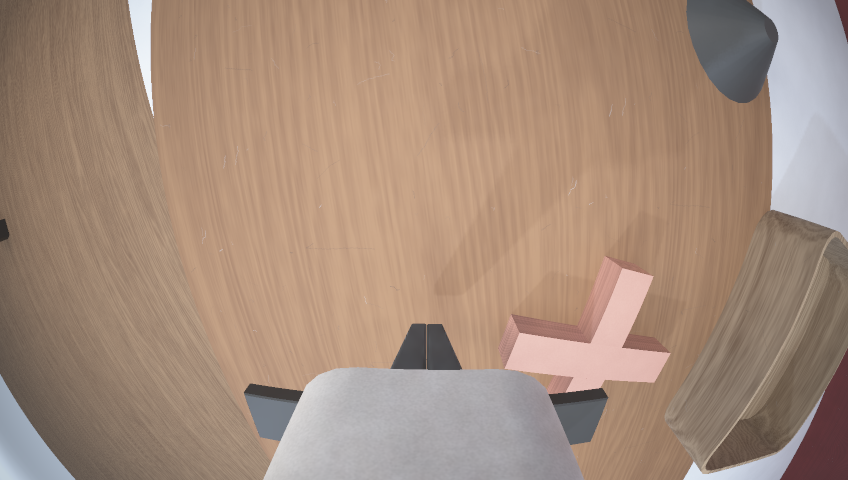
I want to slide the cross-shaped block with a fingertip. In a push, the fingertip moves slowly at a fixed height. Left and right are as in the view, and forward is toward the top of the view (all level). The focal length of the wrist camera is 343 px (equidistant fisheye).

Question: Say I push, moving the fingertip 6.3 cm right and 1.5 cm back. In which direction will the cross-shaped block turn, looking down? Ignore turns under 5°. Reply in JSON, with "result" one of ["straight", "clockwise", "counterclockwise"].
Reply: {"result": "straight"}

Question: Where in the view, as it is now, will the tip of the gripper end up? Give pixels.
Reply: (553, 350)

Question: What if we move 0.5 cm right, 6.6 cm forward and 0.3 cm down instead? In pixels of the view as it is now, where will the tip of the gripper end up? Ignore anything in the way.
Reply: (439, 181)

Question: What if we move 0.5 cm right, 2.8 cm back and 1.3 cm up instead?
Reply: (436, 391)
